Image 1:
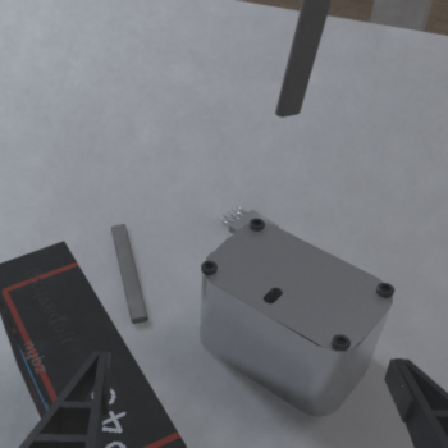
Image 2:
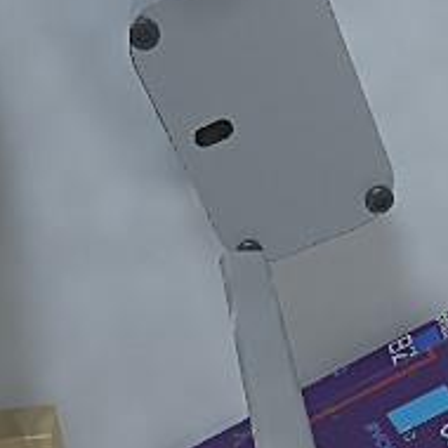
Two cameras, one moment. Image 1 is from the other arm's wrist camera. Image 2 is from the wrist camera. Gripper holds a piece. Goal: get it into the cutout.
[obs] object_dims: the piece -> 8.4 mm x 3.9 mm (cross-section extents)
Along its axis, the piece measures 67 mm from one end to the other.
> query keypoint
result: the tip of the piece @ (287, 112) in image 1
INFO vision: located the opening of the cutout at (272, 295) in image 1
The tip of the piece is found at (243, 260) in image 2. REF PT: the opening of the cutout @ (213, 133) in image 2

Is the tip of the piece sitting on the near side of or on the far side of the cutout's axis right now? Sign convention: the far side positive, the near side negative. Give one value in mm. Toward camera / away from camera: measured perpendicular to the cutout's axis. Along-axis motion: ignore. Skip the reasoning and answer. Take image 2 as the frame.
-8.3
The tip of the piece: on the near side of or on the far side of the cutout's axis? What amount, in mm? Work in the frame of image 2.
8.3 mm to the near side
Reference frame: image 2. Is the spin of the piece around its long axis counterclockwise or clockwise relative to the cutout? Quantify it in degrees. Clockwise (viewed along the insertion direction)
27° clockwise
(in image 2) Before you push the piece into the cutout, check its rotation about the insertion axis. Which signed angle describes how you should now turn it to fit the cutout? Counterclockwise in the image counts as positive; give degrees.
+27°
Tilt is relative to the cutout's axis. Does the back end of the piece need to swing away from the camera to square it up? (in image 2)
No
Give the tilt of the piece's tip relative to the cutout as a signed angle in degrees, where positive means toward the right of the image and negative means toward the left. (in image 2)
-2°
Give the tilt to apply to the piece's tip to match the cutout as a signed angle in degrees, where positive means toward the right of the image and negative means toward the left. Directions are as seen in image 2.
+2°
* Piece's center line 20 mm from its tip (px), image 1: (303, 53)
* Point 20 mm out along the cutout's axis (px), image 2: (218, 169)
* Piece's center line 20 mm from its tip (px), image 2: (259, 330)
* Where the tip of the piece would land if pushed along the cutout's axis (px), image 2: (218, 98)
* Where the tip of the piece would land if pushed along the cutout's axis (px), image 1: (264, 280)
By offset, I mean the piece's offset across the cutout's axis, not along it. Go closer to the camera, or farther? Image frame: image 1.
Closer.
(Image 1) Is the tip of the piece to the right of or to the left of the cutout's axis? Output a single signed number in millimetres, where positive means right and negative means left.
-4.3
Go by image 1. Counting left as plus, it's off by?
4.3 mm
